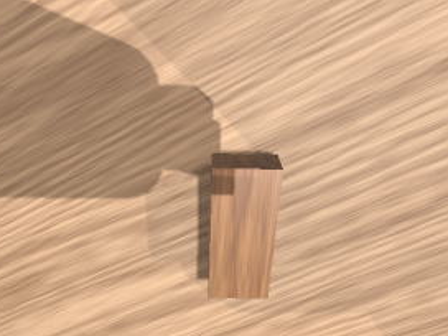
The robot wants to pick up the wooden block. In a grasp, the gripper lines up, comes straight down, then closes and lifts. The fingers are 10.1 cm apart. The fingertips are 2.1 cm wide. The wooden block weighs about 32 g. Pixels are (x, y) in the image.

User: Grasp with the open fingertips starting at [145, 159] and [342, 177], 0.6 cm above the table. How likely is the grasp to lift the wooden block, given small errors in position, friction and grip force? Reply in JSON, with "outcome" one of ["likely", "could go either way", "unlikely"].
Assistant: {"outcome": "likely"}
